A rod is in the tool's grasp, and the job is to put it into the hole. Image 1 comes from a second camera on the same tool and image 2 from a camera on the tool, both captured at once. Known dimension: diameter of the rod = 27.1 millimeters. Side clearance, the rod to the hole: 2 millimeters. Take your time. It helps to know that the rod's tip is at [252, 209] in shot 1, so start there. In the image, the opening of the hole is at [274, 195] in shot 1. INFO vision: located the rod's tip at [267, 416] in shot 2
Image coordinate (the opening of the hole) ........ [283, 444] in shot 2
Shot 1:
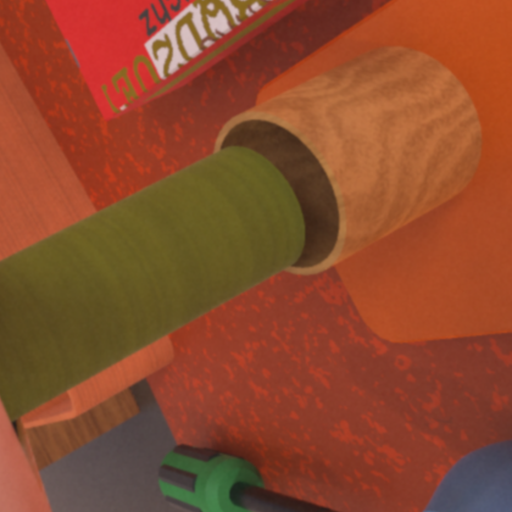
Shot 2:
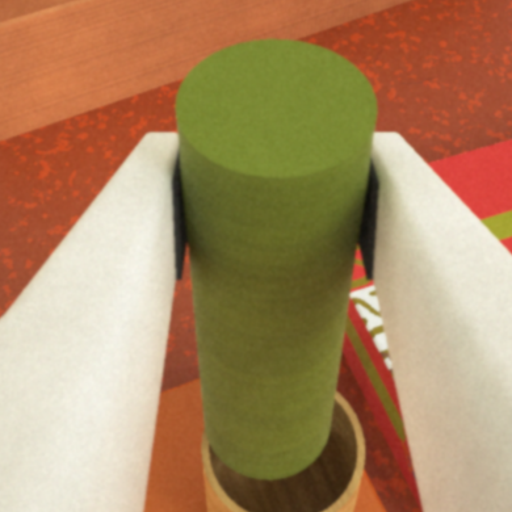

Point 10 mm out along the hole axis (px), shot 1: [233, 216]
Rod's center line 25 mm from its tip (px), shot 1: [152, 262]
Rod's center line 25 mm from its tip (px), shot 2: [269, 356]
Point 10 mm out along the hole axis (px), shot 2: [284, 423]
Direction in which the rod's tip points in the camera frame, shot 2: [0.00, 0.70, 0.72]
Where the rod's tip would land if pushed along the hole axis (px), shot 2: [267, 418]
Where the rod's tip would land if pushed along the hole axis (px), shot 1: [256, 206]

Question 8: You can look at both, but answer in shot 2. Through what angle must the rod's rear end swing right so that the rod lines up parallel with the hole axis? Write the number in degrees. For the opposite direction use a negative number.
0

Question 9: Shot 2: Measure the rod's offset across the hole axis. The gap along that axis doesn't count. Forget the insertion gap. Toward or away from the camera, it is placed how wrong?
Too far away from the camera
